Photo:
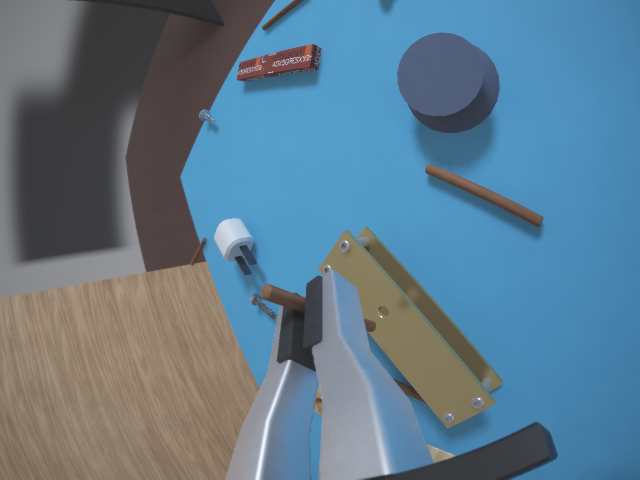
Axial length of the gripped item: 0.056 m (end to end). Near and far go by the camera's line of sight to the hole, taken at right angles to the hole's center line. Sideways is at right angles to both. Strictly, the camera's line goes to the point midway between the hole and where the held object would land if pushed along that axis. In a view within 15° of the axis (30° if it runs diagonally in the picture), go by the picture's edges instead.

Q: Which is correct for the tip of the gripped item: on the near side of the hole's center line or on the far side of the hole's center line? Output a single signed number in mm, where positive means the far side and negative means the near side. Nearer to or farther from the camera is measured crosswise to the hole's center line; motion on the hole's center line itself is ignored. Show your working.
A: Tip at (371, 326), hole at (383, 312)
Gap along the axis ≈ 13.8 mm
Pushed straight in, it lands at (388, 316)
Its miss has a component of 2.4 px to the near side
Scale that way ≈ 1.74 px/mm
Offset = 2.4 / 1.74 = 1.4 mm
So: -1.4

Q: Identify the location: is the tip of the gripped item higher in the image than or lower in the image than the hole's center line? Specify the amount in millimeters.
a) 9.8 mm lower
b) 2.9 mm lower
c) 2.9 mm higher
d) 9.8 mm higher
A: b

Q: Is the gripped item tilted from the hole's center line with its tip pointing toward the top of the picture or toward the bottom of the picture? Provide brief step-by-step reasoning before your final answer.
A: Tip at (371, 326)
50 mm back along its center line: (281, 297)
If it were straight, that would be at (280, 379)
The difference has a component of 70.4 px toward the top of the picture
At about 3.27 px/mm, that's 70.4 / 3.27 = 21.5 mm
Its tail end leans asin(21.5 / 50) = 25° that way, so its tip points toward the bottom of the picture
So: down
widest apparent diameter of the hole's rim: 11 px
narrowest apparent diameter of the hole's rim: 9 px
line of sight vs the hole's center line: 37 deg
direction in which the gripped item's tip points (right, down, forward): [0.67, 0.39, 0.63]
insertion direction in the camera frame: [0.68, -0.12, 0.72]
